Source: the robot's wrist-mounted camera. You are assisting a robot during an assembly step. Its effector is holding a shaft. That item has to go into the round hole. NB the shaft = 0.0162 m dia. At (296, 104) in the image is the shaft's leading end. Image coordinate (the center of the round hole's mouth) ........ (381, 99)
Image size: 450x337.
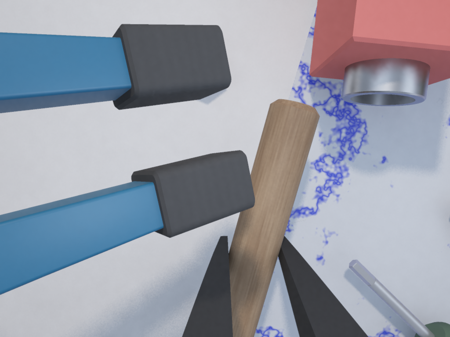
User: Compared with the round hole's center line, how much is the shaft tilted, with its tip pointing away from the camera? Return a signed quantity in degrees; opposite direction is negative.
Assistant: -1

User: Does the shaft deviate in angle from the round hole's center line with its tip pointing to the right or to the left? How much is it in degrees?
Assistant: 10° right

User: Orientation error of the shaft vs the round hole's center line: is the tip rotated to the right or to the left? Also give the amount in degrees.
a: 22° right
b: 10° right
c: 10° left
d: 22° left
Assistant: b

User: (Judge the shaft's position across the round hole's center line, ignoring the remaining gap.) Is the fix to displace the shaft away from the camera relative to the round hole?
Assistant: Yes

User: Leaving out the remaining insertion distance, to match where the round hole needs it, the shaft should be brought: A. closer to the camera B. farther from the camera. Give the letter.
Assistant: B

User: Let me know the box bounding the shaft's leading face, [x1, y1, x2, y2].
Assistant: [277, 98, 315, 109]

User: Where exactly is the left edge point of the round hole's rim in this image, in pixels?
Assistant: (350, 98)

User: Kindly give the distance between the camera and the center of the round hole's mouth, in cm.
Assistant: 11.8 cm

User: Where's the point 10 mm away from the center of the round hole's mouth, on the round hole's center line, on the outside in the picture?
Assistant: (377, 130)

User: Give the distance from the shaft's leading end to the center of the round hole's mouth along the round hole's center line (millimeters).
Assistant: 4.2

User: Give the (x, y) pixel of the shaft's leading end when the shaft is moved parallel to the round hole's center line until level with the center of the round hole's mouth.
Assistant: (297, 91)
